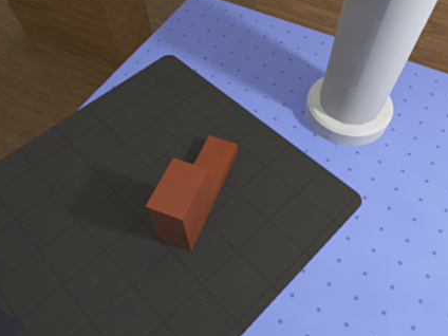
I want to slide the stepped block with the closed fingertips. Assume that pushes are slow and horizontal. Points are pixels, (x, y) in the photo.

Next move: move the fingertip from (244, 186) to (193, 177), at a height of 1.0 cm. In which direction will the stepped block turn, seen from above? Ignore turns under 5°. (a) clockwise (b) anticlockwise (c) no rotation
b
